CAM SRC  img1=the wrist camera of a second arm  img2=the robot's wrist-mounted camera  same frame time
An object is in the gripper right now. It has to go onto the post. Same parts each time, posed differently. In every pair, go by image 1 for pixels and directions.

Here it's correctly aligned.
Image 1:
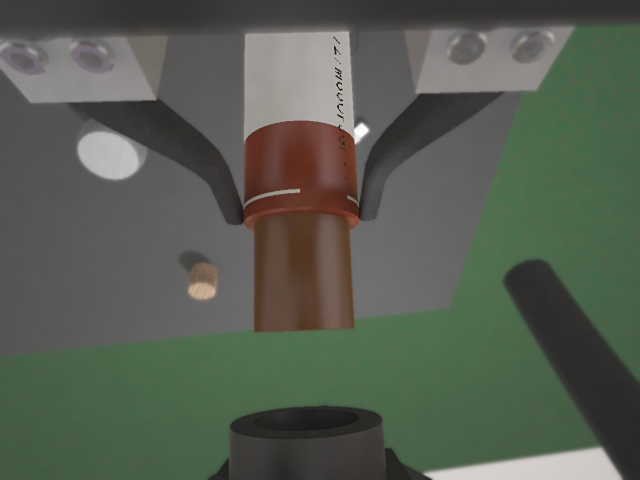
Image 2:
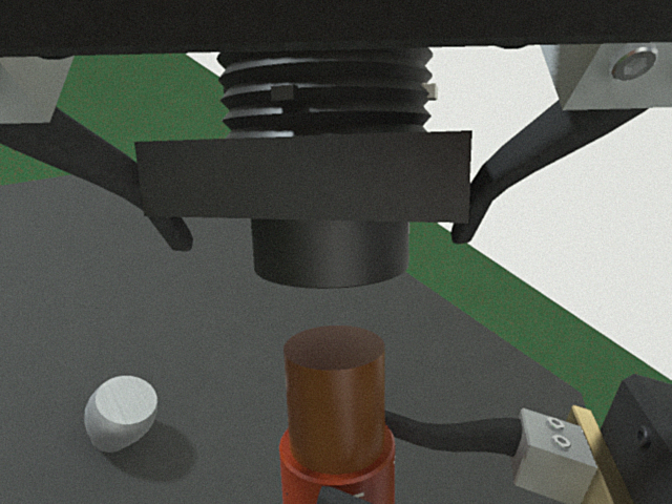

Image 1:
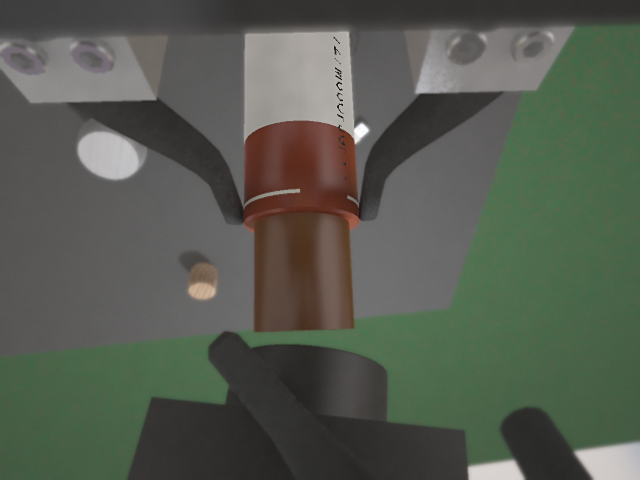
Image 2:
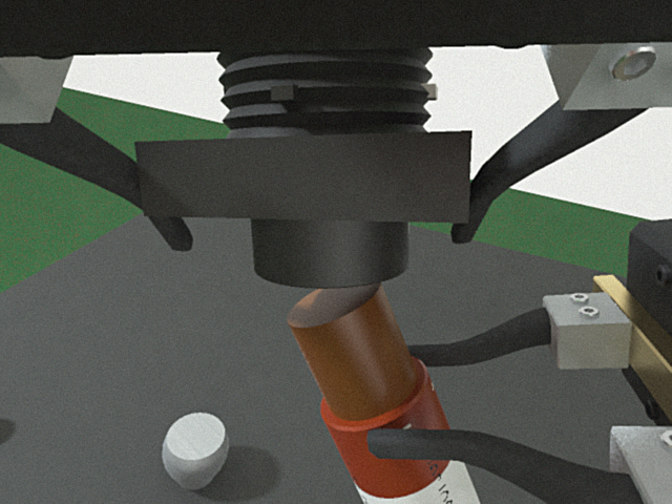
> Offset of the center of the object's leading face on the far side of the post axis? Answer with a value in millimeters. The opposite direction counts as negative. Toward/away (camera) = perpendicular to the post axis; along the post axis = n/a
-3.5

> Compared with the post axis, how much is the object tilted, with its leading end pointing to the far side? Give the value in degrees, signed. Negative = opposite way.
20

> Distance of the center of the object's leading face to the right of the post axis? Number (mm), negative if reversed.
1.2

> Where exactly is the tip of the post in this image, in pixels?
(304, 330)

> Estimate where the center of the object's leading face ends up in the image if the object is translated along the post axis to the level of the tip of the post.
(309, 330)

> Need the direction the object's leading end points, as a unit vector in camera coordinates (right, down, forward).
[0.09, -0.84, 0.53]

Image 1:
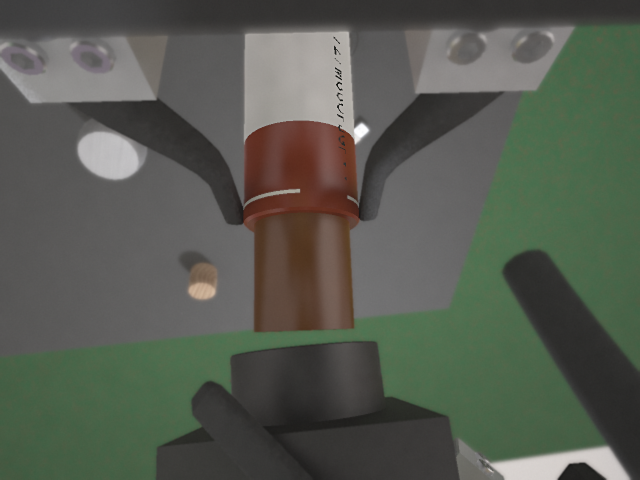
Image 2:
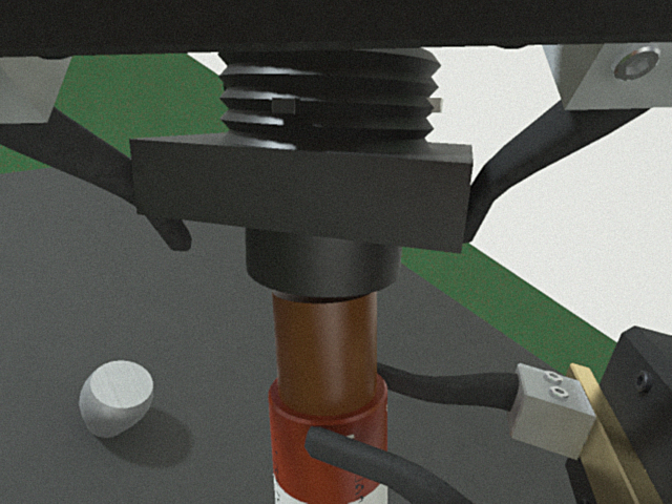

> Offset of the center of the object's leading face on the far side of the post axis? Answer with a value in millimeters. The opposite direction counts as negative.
0.0

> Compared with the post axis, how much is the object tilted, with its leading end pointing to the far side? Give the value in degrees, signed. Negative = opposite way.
5

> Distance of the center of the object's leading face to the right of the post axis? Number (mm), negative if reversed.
-0.1

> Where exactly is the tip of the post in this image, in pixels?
(304, 330)

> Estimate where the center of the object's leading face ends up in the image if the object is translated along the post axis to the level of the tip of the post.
(304, 330)

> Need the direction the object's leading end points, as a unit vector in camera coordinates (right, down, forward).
[-0.10, -0.95, 0.30]

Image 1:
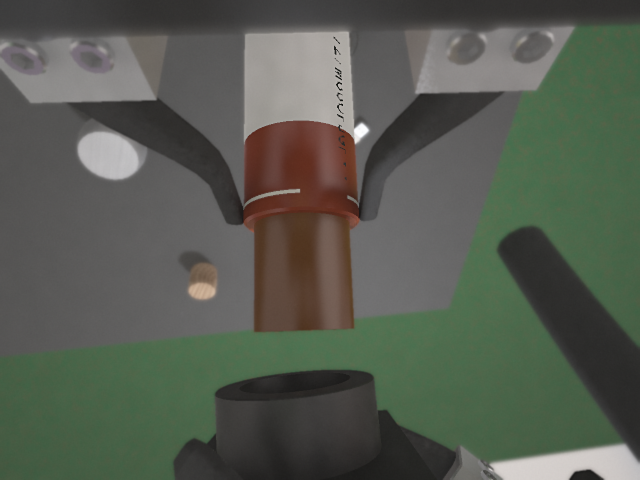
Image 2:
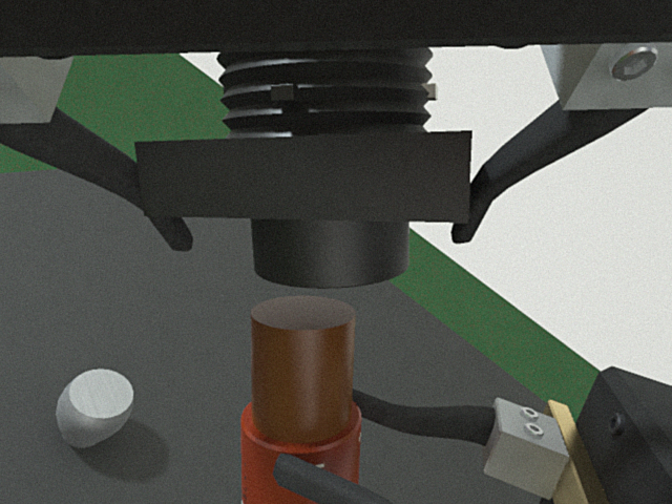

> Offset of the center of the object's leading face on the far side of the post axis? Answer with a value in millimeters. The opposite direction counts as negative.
-5.5

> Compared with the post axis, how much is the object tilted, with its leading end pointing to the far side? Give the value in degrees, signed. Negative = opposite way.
-2

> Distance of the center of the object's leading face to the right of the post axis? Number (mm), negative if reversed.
-2.3

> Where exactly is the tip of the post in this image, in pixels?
(304, 330)

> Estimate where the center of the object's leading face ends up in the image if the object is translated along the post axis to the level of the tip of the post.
(294, 330)

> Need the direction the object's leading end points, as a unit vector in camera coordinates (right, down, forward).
[-0.09, -0.98, 0.17]

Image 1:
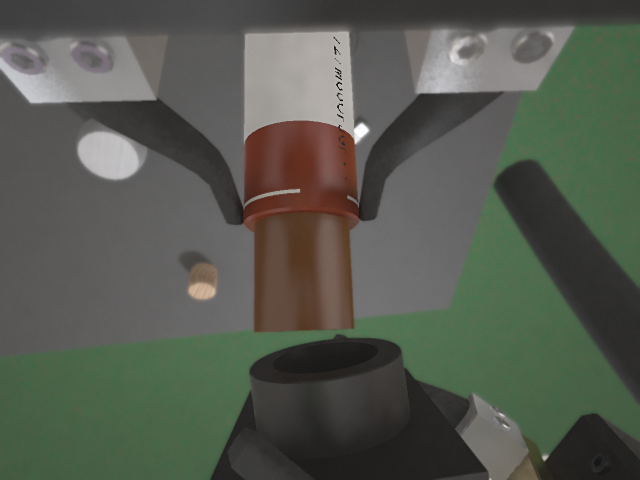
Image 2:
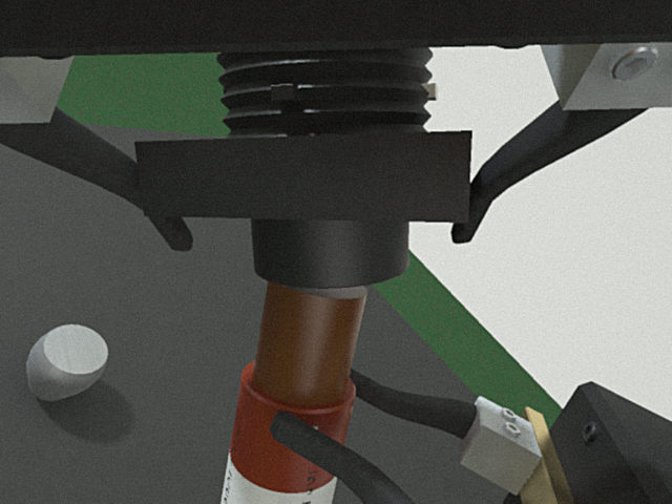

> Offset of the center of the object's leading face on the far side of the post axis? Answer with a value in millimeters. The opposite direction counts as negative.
-3.6

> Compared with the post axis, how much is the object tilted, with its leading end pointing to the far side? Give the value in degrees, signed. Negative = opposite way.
-11

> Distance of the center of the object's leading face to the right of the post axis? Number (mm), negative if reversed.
4.5

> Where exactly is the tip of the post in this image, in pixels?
(304, 330)

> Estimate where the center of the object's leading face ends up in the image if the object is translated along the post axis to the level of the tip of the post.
(324, 329)

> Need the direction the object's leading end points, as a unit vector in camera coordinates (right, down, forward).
[-0.13, -0.99, 0.01]
